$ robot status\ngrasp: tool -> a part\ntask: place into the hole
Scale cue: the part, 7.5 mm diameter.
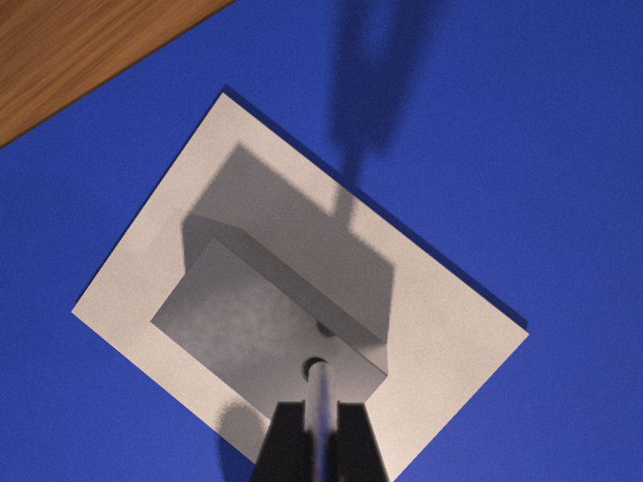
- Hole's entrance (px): (315, 370)
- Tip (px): (321, 373)
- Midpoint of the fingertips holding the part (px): (320, 425)
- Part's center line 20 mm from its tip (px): (320, 416)
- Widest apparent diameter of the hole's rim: 27 px
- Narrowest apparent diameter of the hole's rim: 25 px
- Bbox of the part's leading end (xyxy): [309, 362, 334, 384]
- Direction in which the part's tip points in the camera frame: [0.01, -0.26, 0.97]
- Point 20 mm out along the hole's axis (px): (305, 398)
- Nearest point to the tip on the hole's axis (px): (310, 384)

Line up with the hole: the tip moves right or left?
Left

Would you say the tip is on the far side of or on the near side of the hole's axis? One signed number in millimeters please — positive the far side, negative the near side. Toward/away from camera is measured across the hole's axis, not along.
-4.7

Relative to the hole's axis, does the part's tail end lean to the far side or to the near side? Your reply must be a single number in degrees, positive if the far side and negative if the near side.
6
